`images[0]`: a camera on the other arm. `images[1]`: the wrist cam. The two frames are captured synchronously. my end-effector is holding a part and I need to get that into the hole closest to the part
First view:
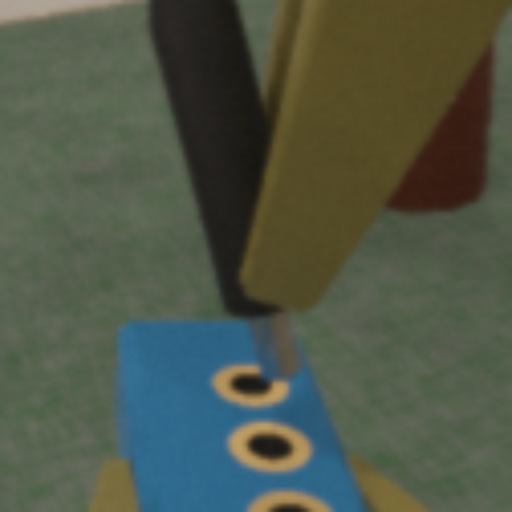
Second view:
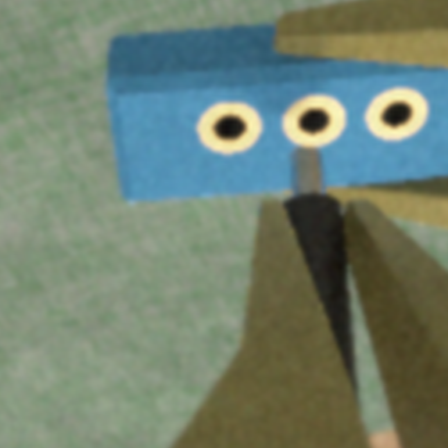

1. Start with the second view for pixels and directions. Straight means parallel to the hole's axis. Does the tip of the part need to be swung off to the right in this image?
No.
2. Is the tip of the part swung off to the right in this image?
Yes.
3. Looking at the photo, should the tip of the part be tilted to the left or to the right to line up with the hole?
To the left.
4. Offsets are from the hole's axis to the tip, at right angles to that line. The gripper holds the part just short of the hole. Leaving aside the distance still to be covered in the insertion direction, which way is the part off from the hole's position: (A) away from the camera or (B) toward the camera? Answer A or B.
B
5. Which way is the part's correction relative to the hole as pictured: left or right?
Right
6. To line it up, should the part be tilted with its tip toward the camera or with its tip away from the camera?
Tilt it 16° with its tip away from the camera.
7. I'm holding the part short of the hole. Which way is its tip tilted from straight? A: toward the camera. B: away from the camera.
A
